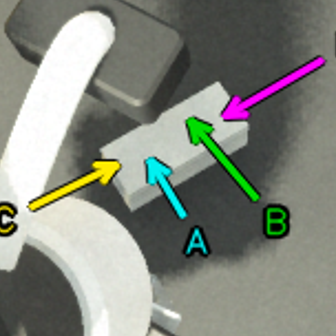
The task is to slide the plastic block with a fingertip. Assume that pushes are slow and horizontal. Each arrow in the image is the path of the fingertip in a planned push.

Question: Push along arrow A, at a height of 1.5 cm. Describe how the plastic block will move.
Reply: It slides, and turns clockwise by about 35° (seen from above).
